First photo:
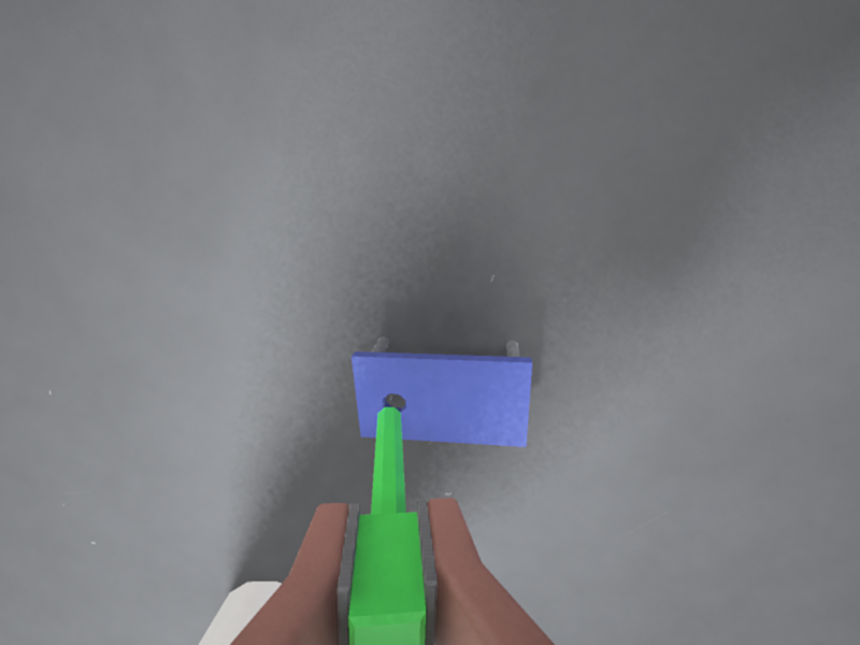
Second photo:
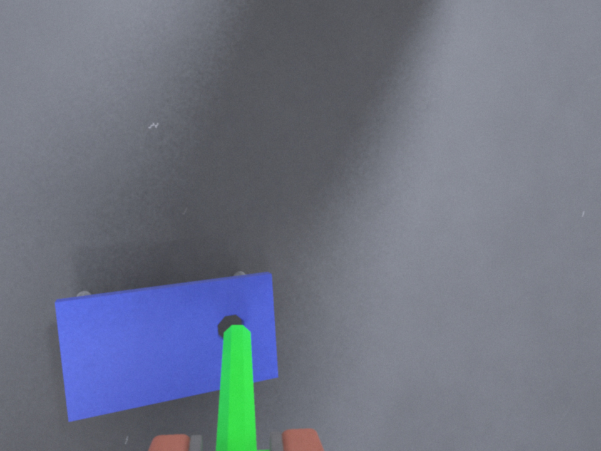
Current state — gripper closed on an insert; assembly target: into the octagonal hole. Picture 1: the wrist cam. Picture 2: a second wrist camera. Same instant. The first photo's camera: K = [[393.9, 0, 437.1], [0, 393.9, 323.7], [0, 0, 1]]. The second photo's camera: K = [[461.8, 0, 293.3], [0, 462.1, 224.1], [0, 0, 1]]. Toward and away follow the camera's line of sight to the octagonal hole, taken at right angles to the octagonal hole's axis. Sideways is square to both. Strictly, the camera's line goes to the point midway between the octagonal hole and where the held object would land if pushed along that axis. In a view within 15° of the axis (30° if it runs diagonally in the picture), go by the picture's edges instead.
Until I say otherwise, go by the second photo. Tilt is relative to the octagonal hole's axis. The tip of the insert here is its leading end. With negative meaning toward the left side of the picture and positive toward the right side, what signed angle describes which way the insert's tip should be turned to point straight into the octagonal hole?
-13°
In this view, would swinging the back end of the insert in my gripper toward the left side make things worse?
Yes
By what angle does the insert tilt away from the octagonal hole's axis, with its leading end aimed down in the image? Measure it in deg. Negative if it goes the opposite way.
-9
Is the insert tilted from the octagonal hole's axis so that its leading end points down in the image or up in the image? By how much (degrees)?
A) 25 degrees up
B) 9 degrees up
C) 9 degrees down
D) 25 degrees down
B
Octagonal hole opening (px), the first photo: (394, 404)
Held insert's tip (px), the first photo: (389, 417)
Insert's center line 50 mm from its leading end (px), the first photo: (388, 510)
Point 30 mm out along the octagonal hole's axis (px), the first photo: (373, 456)
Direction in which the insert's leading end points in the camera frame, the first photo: [-0.11, -0.24, 0.96]
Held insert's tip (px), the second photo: (237, 336)
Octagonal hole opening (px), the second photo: (231, 328)
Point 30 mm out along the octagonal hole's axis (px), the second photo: (255, 360)
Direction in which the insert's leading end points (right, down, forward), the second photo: [-0.11, -0.24, 0.96]
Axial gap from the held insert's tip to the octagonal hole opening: 0.0088 m
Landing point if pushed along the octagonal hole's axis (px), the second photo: (231, 328)
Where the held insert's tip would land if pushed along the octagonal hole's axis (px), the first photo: (394, 404)
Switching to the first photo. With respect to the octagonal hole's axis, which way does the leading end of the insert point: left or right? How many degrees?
Left, 10 degrees
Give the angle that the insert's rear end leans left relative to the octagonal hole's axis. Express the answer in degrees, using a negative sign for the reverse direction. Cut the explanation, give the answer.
-10
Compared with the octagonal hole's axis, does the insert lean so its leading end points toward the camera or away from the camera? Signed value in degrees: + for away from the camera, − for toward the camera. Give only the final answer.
13
